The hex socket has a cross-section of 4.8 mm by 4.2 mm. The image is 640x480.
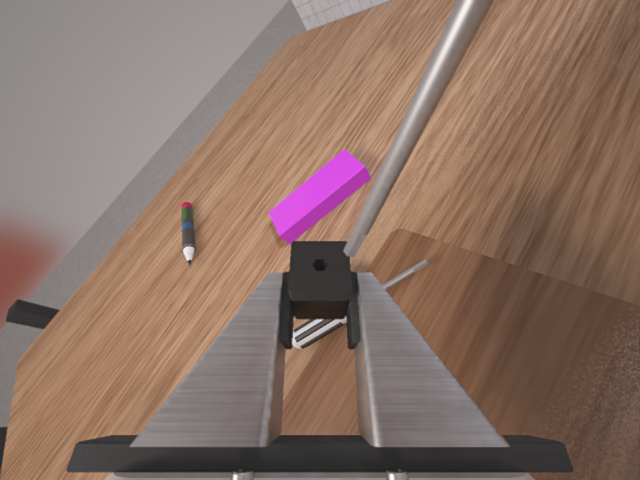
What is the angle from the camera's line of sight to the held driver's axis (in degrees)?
39
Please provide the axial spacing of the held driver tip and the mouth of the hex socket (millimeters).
8
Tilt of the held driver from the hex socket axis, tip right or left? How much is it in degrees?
11° left
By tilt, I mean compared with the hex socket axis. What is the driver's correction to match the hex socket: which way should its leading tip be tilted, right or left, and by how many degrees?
Right, 11 degrees
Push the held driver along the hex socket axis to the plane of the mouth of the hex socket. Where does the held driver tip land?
x=347, y=265
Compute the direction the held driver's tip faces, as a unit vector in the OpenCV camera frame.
[-0.20, 0.60, 0.77]
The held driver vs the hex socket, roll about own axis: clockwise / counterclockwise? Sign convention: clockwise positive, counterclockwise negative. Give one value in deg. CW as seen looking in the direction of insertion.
-4
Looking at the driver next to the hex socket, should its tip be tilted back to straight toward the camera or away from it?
Its tip should be tilted back away from the camera.
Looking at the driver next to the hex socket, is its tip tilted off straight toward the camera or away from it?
Its tip is tilted off toward the camera.
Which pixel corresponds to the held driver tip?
x=350, y=251
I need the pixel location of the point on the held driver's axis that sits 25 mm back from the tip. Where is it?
x=383, y=184
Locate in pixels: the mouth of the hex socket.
x=320, y=264
